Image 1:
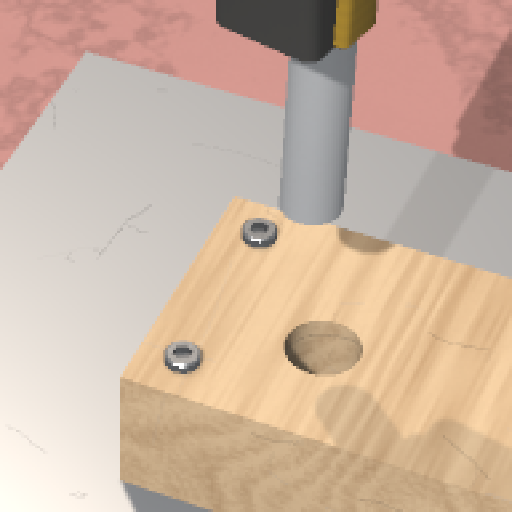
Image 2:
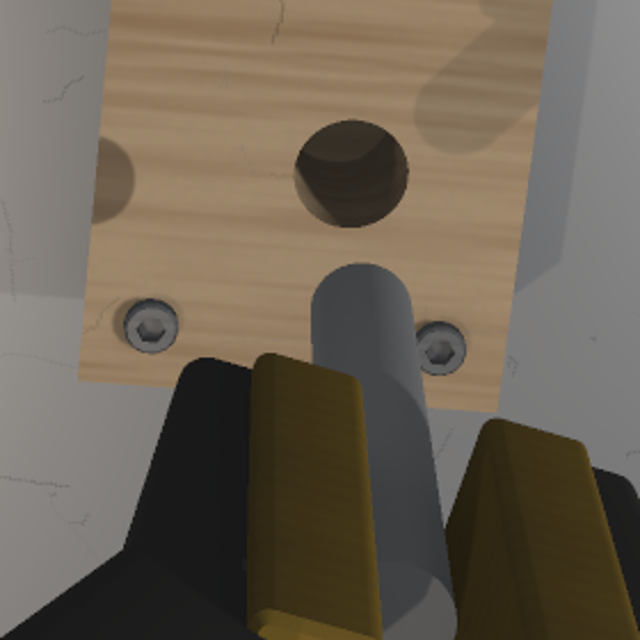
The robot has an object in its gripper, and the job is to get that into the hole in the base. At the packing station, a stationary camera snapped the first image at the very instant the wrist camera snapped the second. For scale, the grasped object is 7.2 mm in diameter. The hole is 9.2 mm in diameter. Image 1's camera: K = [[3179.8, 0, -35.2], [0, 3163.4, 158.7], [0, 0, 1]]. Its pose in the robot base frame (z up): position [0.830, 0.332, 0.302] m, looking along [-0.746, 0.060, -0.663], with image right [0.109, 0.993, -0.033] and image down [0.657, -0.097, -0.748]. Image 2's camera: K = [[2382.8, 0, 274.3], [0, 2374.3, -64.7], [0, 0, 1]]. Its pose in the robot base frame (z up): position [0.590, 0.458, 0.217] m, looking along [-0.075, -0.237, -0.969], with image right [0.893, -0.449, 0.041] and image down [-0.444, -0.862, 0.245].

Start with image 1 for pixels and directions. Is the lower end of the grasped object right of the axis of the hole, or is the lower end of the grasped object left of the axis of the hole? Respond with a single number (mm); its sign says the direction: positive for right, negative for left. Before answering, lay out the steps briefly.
Tip at (311, 204), hole at (323, 347)
Gap along the axis ≈ 21.2 mm
Pushed straight in, it lands at (303, 338)
Its miss has a component of 19.8 px left
Scale that way ≈ 8.61 px/mm
Offset = 19.8 / 8.61 = 2.3 mm
Answer: -2.3
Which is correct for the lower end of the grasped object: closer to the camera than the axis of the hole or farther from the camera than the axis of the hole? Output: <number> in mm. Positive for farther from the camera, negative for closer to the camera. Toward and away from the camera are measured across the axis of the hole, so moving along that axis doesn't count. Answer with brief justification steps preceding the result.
Image 1: tip at (311, 204), hole at (323, 347)
Image 2: tip at (361, 310), hole at (351, 174)
Let g be the gap along the axis, d the offset away from image 1's camera, and s the offset to the right in image 1
s ≈ -2.3 mm
In image 1 it looks 16.0 mm out along the axis: 0.71 g + 0.71 d = 16.0
In image 2 it looks -1.3 mm across the axis (right is positive): -1.0 d - 0.03 s = -1.3
Solving: g = 21.2 mm, d = 1.4 mm
Answer: 1.4
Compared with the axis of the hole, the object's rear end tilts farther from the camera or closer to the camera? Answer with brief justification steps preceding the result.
If it were straight, the object would be seen about 48° from end-on
It's seen about 50° from end-on
Its rear end leans 50 - 48 = 2° farther from the camera, so its tip points closer to the camera
Answer: farther
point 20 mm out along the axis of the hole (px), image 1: (330, 222)
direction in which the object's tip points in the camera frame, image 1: [0.01, 0.77, 0.64]
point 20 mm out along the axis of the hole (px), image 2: (371, 270)
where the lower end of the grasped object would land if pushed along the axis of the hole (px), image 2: (340, 204)
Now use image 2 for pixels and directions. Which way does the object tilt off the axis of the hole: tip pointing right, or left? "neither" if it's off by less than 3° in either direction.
neither
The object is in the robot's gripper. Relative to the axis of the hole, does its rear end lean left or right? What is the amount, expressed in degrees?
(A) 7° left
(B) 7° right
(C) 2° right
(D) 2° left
D
